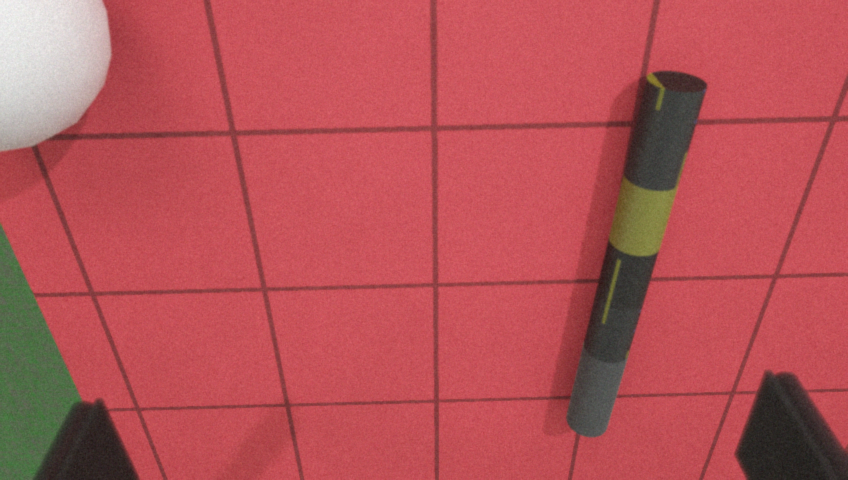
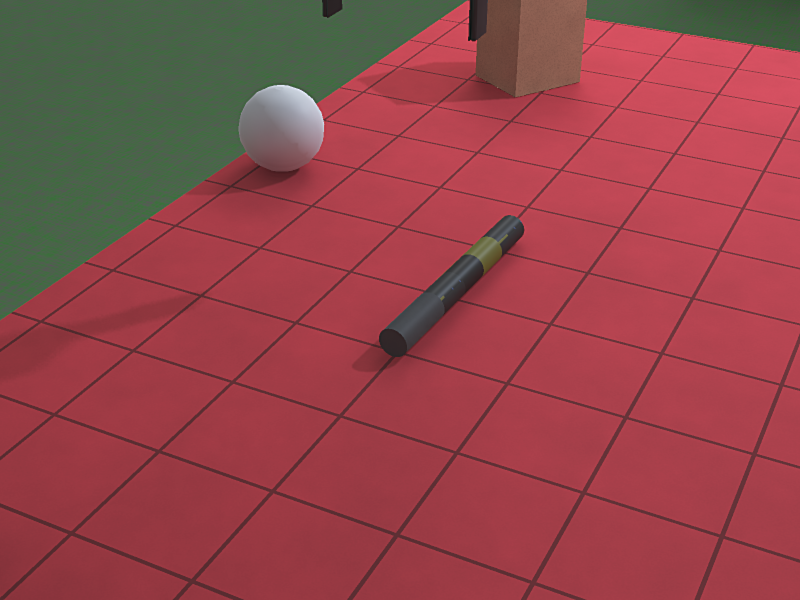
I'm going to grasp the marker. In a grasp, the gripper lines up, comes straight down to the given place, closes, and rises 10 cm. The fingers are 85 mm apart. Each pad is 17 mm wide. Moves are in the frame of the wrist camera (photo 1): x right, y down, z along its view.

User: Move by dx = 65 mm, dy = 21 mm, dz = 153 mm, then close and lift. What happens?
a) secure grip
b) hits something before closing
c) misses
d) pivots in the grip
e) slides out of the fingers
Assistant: a

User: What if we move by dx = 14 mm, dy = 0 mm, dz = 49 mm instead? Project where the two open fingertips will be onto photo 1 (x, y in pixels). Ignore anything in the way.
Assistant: [295, 369] and [700, 352]

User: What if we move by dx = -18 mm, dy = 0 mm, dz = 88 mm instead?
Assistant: [206, 340] and [521, 327]

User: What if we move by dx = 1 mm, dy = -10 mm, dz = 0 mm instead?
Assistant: [132, 369] and [757, 342]

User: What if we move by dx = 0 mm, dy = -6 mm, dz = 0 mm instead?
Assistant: [122, 394] and [748, 367]

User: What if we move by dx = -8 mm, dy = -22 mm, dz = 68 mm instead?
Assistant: [220, 260] and [574, 244]
